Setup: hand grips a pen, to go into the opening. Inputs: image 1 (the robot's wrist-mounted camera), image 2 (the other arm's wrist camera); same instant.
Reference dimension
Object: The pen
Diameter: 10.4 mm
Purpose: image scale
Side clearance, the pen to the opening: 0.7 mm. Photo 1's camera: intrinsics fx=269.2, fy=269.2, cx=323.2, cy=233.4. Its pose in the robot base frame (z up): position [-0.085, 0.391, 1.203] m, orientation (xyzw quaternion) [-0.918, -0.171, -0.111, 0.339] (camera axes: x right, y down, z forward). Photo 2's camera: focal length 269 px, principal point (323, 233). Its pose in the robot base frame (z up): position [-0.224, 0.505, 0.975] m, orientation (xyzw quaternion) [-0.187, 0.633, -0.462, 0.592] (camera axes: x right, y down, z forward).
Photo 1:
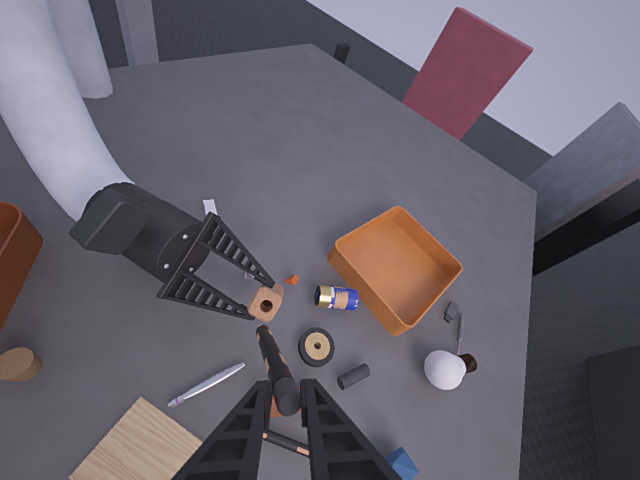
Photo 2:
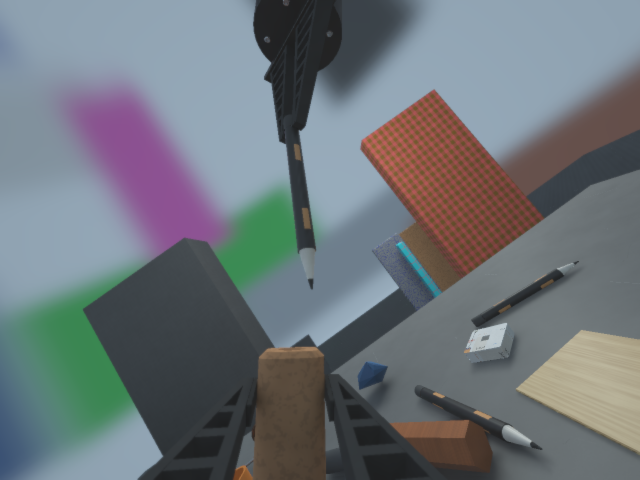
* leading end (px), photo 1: (260, 324)
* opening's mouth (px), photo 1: (266, 306)
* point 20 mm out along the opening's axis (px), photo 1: (264, 310)
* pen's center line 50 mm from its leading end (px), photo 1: (267, 342)
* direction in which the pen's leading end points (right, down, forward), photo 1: [-0.31, 0.08, 0.95]
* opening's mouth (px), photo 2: (292, 348)
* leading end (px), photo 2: (311, 289)
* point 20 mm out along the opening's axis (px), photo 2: (293, 305)
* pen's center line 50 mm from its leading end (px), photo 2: (301, 208)
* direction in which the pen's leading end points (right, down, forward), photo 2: [0.14, 0.88, -0.45]
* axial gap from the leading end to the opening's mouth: 28.0 mm
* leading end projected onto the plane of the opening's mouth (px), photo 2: (312, 347)
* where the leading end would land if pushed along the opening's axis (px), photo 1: (263, 316)
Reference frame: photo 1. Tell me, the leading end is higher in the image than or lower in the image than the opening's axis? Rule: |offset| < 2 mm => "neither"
lower
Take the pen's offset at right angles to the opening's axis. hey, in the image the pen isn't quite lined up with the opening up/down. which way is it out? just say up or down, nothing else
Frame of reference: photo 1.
down
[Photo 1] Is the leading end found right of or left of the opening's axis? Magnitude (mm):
left, 2.3 mm
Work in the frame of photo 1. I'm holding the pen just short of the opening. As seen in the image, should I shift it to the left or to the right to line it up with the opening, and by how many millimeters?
To the right, 2.3 mm
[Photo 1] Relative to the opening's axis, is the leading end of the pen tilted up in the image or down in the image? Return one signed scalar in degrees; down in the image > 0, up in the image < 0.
+1
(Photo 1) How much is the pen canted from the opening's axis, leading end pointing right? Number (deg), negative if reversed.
-11
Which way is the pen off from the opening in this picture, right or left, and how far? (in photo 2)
Right, 9.5 mm
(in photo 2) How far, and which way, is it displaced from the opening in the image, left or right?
9.5 mm right
